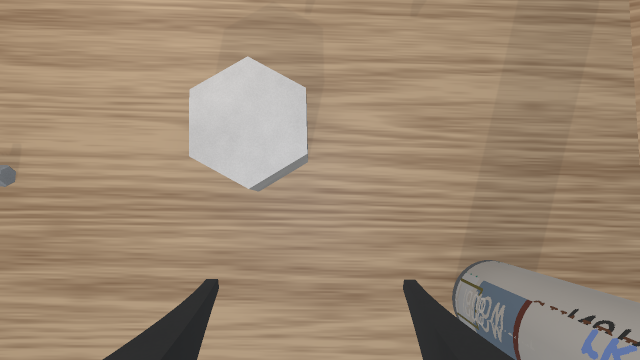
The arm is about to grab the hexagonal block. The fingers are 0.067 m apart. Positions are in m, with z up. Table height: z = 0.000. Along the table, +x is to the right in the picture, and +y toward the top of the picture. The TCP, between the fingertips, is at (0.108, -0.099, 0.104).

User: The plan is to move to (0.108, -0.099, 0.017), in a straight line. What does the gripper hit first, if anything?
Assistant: Nothing

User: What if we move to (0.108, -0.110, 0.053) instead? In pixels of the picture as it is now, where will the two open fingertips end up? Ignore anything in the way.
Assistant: (247, 282) and (375, 282)

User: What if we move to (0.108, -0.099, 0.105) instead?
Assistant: (217, 283) and (404, 284)
